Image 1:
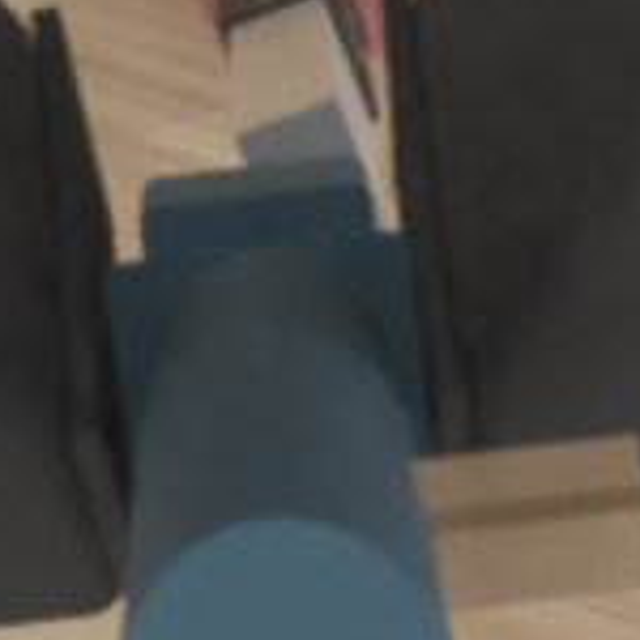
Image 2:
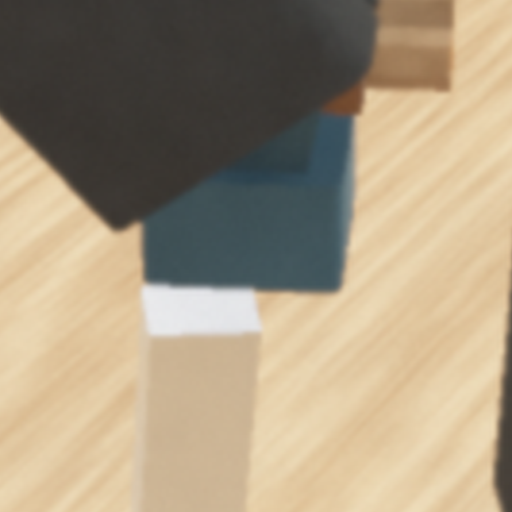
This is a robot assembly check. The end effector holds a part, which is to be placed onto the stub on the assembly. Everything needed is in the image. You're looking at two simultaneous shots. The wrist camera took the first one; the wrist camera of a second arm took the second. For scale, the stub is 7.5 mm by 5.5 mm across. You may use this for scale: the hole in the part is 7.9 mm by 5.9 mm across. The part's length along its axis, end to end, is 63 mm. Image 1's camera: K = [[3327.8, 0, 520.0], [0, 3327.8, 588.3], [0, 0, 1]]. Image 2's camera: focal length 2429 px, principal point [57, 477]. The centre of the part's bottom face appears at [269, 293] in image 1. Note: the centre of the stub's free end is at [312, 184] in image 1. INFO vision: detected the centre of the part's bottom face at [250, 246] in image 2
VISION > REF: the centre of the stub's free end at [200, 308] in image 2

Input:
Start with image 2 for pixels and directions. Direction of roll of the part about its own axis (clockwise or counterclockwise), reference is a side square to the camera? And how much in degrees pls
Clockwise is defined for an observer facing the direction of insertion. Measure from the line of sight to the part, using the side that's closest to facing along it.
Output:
7° clockwise

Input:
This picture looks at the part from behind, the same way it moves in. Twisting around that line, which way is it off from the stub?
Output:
Clockwise.

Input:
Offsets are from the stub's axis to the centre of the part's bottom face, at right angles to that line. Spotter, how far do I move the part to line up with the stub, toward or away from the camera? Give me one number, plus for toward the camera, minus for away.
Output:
-2.9 mm

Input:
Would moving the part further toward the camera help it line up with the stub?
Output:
No

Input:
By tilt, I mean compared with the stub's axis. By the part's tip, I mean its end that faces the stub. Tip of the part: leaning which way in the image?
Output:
Right

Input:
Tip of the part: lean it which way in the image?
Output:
Left

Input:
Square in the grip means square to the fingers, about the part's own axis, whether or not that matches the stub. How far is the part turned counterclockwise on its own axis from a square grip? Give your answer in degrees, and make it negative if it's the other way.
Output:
0

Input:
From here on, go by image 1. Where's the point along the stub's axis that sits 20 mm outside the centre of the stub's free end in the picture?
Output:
[325, 302]

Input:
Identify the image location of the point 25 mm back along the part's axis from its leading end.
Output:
[275, 421]

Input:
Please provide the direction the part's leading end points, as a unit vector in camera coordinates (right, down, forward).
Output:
[-0.08, -0.29, 0.95]

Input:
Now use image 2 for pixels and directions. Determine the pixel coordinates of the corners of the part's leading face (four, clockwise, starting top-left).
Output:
[164, 198], [355, 206], [342, 298], [140, 289]

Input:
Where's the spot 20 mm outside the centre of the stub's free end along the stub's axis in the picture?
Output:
[218, 45]

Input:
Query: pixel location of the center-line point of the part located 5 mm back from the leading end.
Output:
[249, 180]

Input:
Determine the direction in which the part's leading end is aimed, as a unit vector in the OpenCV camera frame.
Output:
[0.06, 0.78, 0.62]

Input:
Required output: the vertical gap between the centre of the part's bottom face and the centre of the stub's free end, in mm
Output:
7.2

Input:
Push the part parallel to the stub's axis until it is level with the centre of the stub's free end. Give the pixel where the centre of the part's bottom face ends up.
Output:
[242, 337]

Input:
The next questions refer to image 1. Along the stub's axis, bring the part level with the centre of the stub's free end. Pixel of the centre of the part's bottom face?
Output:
[266, 251]

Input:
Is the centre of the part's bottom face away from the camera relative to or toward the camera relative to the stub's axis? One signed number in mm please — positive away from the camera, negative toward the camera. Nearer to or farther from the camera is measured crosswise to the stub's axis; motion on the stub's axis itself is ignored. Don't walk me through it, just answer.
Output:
+3.3

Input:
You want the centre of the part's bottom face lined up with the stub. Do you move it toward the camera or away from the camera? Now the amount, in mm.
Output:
3.3 mm toward
